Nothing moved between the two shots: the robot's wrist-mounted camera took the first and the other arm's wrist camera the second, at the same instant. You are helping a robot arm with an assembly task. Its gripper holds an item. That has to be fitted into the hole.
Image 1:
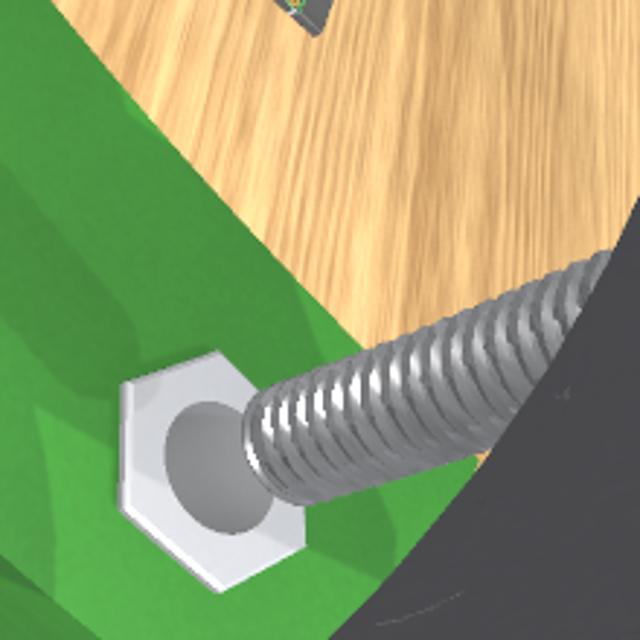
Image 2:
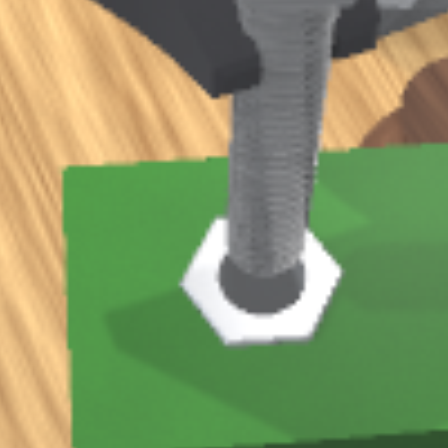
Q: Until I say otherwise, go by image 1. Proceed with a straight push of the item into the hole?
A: Yes. It's lined up and straight, so push it straight in.
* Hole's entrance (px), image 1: [221, 467]
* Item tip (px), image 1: [287, 446]
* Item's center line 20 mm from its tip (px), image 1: [480, 379]
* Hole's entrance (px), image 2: [262, 275]
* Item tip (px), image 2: [265, 243]
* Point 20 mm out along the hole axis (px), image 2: [268, 196]
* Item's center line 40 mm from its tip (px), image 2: [282, 53]
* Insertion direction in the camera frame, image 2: [-0.02, 0.51, 0.86]
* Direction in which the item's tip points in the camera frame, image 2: [-0.03, 0.51, 0.86]
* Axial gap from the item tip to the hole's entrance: 8.5 mm
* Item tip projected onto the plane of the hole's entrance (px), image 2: [263, 275]
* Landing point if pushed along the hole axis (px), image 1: [220, 466]
